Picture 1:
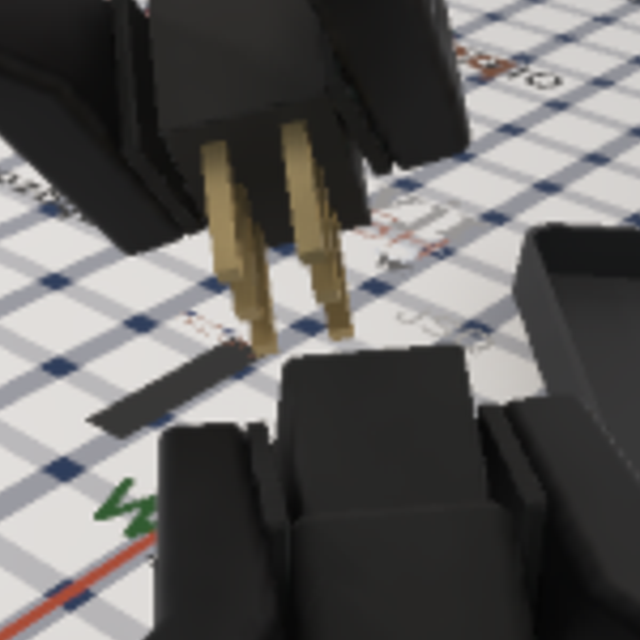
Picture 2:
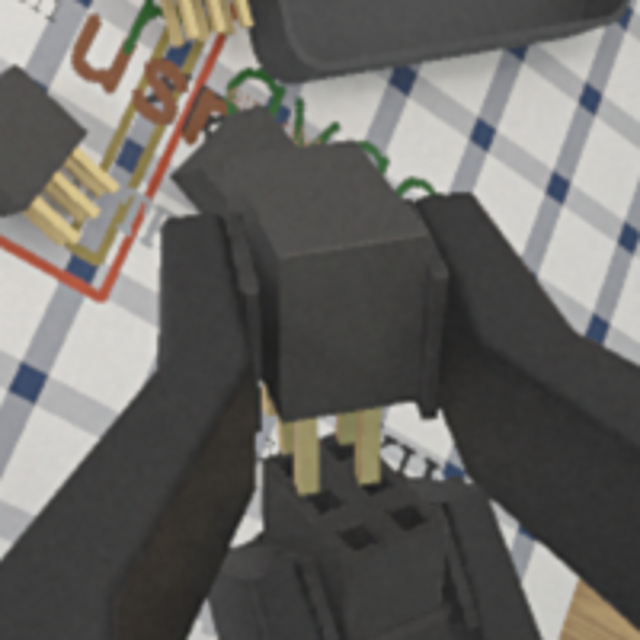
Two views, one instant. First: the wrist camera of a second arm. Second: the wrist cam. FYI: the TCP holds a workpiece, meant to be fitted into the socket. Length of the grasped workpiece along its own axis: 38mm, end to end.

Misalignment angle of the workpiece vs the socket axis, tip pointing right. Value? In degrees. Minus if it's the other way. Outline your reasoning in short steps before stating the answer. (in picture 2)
Tip at [317, 442]
30 mm back along its center line: [319, 253]
If it were straight, that would be at [319, 253]
The difference has a component of 0.0 px right
At about 8.38 px/mm, that's 0.0 / 8.38 = 0.0 mm
Its back end leans asin(0.0 / 30) = 0° that way
Answer: 0

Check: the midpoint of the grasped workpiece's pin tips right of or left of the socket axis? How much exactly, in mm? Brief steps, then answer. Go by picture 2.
Tip at [317, 442], socket at [350, 489]
Gap along the axis ≈ 11.5 mm
Pushed straight in, it lands at [316, 505]
Its miss has a component of 32.9 px left
Scale that way ≈ 7.26 px/mm
Offset = 32.9 / 7.26 = 4.5 mm
Answer: Left, 4.5 mm

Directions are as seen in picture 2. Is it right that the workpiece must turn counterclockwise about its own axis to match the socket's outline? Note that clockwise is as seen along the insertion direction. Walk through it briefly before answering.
Across its tip, its midline runs from [280, 448] to [355, 436]
Matched to the socket, that would run from [284, 454] to [350, 430]
So it's rolled about 15° clockwise
Answer: Yes

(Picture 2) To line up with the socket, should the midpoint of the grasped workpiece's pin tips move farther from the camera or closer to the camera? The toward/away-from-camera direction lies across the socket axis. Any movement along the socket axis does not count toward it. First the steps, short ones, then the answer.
Picture 2: tip at [317, 442], socket at [350, 489]
Picture 1: tip at [287, 306], socket at [360, 407]
Let g be the gap along the axis, d the offset away from picture 2's camera, and s the offset to the right in picture 2
s ≈ -4.5 mm
In picture 2 it looks 6.0 mm out along the axis: 0.74 g + 0.68 d + 0.01 s = 6.0
In picture 1 it looks 11.0 mm out along the axis: 0.9 g - 0.39 d + 0.18 s = 11.0
Solving: g = 11.5 mm, d = -3.7 mm
Answer: Farther
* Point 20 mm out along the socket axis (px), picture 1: [335, 232]
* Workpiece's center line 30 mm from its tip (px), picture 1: [256, 63]
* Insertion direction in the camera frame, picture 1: [0.05, 0.91, -0.41]
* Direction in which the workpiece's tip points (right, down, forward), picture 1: [0.05, 0.91, -0.41]
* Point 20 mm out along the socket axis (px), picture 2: [353, 377]
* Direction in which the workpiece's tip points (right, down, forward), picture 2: [0.10, 0.85, 0.52]
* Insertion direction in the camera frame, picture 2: [0.10, 0.85, 0.52]
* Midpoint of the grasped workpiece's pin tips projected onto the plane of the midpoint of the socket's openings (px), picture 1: [300, 410]

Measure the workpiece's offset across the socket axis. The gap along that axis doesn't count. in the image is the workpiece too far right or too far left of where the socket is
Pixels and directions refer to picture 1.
too far left
